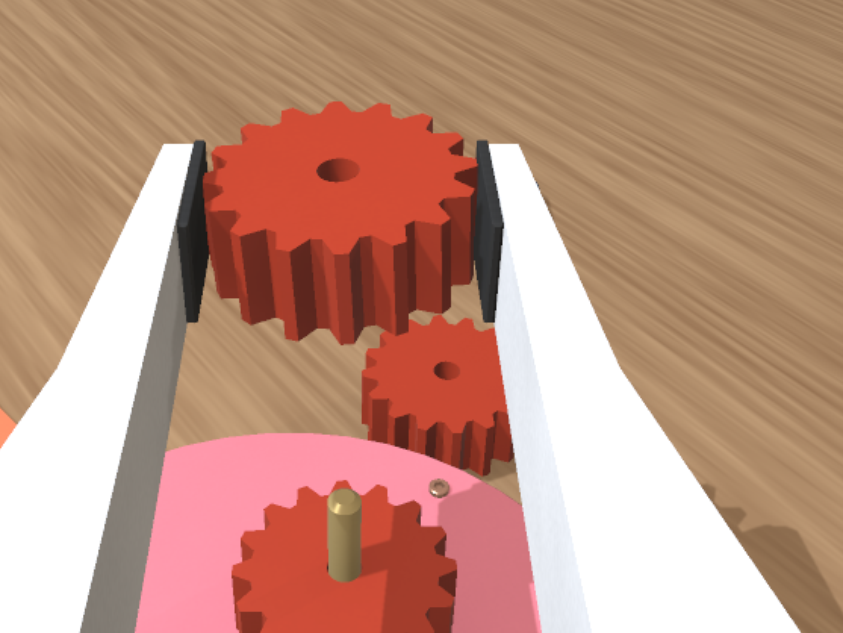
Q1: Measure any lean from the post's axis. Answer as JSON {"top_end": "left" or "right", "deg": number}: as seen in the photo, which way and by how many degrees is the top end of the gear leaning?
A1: {"top_end": "left", "deg": 3}
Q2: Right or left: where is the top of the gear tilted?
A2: left
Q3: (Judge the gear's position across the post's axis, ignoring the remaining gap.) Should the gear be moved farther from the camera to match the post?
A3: No
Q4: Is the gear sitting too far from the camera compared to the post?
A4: Yes
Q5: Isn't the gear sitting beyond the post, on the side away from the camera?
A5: Yes
